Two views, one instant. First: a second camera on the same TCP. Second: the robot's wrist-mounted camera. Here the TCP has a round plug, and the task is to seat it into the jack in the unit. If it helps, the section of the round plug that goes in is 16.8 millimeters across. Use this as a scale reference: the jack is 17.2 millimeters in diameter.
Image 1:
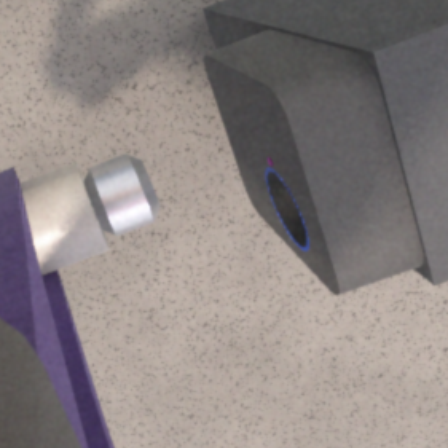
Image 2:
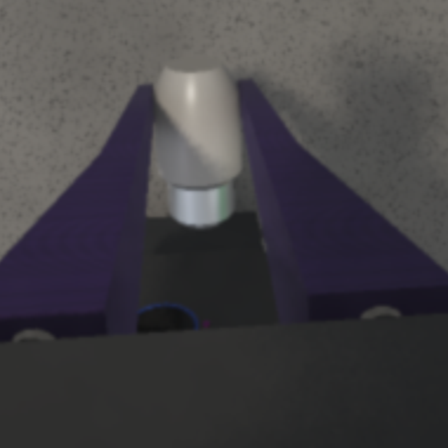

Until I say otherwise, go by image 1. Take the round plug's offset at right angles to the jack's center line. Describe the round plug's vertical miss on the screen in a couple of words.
Too far up
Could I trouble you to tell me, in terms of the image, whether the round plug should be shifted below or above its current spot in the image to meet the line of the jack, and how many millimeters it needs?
Below, 15 mm
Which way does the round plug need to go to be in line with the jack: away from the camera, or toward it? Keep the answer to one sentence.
It needs to go toward the camera.
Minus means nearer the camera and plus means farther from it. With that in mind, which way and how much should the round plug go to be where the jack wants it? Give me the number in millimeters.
-4 mm
